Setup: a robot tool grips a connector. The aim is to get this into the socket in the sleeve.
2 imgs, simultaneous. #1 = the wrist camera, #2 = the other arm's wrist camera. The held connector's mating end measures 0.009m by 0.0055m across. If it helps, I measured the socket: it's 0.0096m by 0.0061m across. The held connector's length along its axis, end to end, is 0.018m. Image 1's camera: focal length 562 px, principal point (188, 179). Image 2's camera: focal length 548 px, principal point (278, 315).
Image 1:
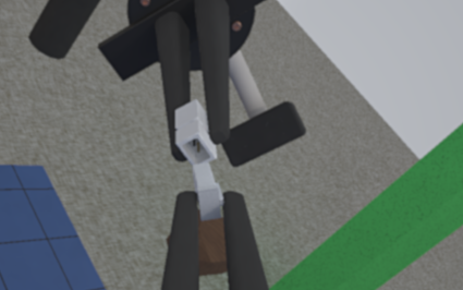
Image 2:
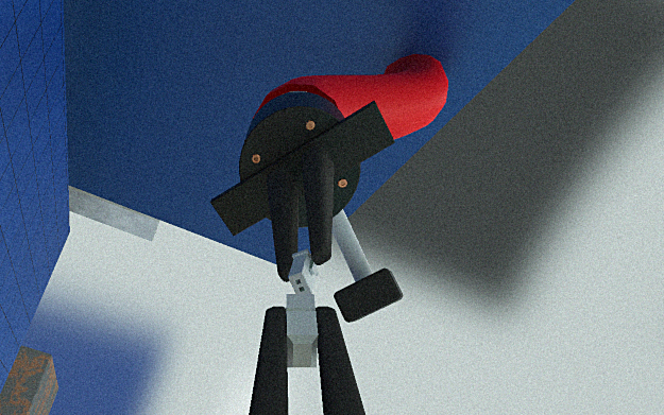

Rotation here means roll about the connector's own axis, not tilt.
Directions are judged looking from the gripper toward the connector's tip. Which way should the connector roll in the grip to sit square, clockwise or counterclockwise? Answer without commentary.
clockwise

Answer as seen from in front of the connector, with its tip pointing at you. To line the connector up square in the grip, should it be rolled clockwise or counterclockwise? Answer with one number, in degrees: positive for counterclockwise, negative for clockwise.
7

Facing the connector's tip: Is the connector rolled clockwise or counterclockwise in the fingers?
clockwise
